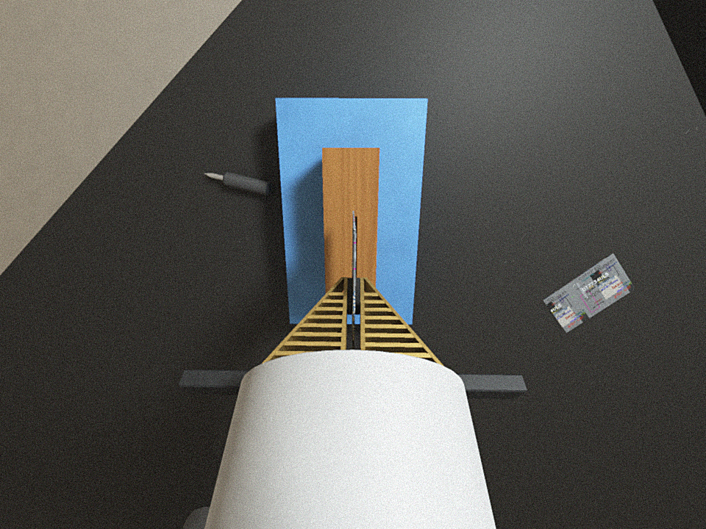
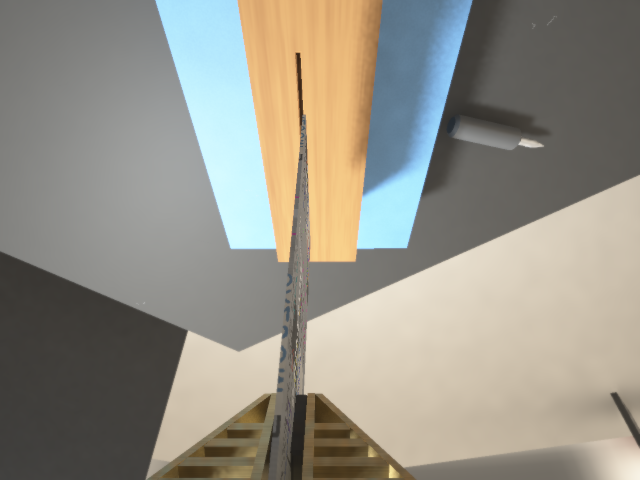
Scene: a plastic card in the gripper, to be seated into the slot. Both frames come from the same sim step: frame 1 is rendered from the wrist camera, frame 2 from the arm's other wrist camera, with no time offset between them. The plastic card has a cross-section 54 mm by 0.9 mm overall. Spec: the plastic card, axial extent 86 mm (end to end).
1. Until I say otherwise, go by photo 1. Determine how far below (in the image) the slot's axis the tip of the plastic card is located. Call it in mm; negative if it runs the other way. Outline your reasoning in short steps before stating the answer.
Tip at x=352, y=250, slot at x=355, y=251
Gap along the axis ≈ 24.1 mm
Pushed straight in, it lands at x=352, y=242
Its miss has a component of 9.0 px up in the image
Scale that way ≈ 1.26 px/mm
Offset = 9.0 / 1.26 = 7.1 mm
Answer: -7.1
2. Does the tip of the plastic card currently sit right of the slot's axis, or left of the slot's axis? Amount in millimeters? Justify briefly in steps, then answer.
Tip at x=352, y=250, slot at x=355, y=251
Gap along the axis ≈ 24.1 mm
Pushed straight in, it lands at x=352, y=242
Its miss has a component of 2.9 px left
Scale that way ≈ 1.29 px/mm
Offset = 2.9 / 1.29 = 2.2 mm
Answer: 2.2 mm left
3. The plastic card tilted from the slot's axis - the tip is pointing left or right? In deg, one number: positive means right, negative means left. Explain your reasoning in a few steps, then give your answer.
Tip at x=352, y=250
50 mm back along its center line: x=353, y=272
If it were straight, that would be at x=352, y=273
The difference has a component of 0.9 px right
At about 1.9 px/mm, that's 0.9 / 1.9 = 0.5 mm
Its back end leans asin(0.5 / 50) = 1° that way, so its tip points left
Answer: -1
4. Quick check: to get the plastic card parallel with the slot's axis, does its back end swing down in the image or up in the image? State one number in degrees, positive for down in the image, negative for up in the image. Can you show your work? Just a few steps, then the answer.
Tip at x=352, y=250
50 mm back along its center line: x=353, y=272
If it were straight, that would be at x=352, y=273
The difference has a component of 0.8 px up in the image
At about 1.8 px/mm, that's 0.8 / 1.8 = 0.4 mm
Its back end leans asin(0.4 / 50) = 0° that way
Answer: 0
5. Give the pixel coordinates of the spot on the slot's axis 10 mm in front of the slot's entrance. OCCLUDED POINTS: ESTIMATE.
x=355, y=255
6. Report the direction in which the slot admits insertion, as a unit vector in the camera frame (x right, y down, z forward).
[0.00, -0.29, 0.96]
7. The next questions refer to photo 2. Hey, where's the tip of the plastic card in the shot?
x=307, y=189
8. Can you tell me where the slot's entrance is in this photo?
x=302, y=132
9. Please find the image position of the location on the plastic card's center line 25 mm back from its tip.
x=303, y=246
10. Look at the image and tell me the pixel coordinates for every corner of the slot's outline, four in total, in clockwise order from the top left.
x=296, y=56, x=300, y=56, x=306, y=188, x=303, y=188
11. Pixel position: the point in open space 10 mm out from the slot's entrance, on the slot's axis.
x=301, y=147
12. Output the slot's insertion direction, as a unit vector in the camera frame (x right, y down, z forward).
[0.01, -0.74, 0.67]
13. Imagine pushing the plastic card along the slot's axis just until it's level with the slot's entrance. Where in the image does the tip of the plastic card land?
x=309, y=149
